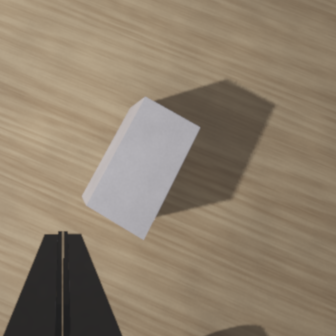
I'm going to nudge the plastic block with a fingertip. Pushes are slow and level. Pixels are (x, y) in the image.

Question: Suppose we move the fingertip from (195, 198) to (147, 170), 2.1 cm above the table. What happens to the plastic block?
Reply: It slides along with almost no turn.
